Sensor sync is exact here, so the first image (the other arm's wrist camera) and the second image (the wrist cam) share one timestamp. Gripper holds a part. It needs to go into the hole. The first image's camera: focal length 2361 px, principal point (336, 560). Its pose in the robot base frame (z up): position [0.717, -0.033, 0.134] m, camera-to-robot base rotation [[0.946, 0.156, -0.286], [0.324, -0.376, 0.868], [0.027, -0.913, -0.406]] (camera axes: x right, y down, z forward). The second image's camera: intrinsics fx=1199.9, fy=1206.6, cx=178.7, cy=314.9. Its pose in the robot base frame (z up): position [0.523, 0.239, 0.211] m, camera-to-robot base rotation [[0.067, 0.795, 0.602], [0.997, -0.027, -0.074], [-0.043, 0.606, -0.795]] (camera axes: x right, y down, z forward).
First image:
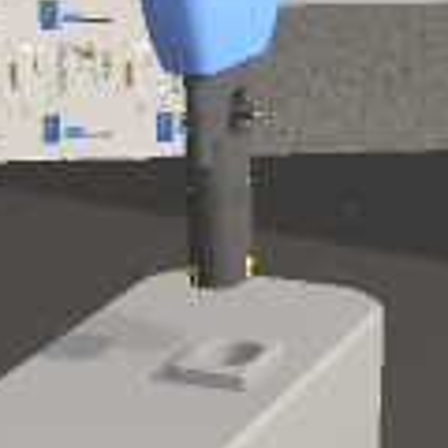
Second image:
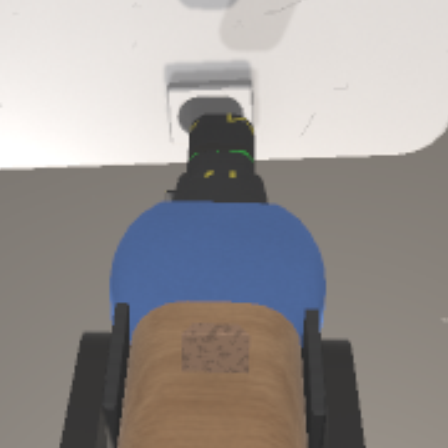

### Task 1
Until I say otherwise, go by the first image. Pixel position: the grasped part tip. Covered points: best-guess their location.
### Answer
(221, 279)
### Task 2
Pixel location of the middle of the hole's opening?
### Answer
(228, 352)
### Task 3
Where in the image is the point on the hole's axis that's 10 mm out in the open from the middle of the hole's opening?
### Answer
(229, 276)
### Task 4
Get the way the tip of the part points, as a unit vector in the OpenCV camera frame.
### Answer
[0.01, 0.92, 0.39]
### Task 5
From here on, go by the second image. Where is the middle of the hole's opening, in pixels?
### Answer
(210, 116)
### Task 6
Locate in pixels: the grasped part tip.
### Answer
(222, 131)
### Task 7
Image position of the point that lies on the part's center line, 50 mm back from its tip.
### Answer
(216, 318)
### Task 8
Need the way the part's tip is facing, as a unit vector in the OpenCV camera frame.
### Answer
[0.04, -0.58, 0.82]
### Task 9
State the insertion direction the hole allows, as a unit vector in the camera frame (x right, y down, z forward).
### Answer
[0.04, -0.61, 0.79]
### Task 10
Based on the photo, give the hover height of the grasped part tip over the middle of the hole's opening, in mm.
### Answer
8.8 mm
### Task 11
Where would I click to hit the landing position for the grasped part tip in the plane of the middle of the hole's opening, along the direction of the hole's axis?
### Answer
(222, 105)
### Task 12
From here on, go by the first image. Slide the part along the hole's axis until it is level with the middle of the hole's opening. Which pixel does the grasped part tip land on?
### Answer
(220, 345)
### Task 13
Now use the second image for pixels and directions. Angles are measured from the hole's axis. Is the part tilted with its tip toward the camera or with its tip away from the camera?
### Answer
It's tilted 2° with its tip away from the camera.
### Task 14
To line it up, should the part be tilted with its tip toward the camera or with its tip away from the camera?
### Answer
Tilt it 2° with its tip toward the camera.
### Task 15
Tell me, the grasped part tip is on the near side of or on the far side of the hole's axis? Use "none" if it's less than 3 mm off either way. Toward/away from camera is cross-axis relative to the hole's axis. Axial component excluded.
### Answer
none
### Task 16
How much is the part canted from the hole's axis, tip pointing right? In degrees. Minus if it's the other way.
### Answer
0
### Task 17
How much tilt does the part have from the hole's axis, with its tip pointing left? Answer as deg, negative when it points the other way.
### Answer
0
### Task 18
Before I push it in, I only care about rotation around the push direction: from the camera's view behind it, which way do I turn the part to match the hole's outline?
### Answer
Counterclockwise
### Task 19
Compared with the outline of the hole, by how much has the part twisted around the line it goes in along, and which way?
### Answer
Clockwise, 4°.
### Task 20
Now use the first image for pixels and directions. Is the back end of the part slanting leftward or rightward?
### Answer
It slants leftward.
